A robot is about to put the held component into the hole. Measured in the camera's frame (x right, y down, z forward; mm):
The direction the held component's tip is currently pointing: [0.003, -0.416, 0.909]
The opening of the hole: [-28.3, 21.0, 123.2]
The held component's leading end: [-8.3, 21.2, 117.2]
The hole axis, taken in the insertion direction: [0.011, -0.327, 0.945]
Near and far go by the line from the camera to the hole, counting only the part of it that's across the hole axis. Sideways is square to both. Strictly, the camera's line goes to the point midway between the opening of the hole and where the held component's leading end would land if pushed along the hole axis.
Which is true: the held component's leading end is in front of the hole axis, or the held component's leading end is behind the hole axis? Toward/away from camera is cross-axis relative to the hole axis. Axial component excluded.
In front

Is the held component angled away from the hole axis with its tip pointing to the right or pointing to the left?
Left

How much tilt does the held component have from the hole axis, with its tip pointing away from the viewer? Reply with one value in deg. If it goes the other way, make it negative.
-5

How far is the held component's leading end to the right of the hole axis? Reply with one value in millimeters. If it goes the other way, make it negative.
18.5
